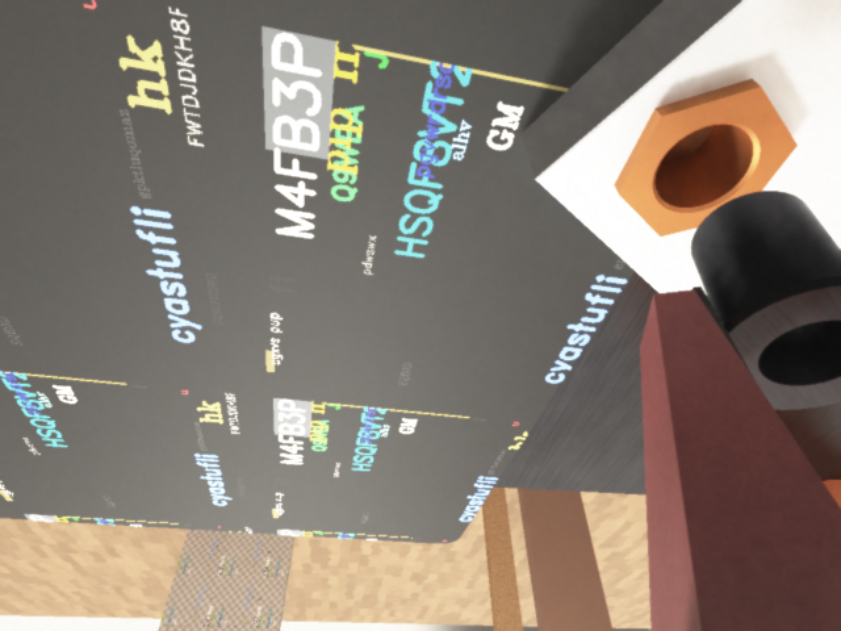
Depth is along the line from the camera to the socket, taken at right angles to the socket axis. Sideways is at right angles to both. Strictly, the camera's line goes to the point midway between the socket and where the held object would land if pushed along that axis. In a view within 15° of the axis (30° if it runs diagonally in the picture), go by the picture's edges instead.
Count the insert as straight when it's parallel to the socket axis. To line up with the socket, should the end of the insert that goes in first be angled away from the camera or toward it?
toward
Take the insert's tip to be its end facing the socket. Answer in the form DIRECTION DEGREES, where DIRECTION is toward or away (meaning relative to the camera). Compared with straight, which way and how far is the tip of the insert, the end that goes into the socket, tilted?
away 7
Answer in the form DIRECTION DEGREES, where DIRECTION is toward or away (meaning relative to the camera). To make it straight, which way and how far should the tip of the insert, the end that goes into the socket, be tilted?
toward 7
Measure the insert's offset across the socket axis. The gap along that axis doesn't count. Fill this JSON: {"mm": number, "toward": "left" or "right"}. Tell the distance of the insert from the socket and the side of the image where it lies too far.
{"mm": 1, "toward": "left"}
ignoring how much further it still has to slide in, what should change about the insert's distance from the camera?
make it farther
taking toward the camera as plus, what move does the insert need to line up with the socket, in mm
-1 mm
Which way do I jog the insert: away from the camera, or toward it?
away
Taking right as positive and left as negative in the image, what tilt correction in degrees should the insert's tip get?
-4°
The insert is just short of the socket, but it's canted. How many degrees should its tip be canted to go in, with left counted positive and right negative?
+4°
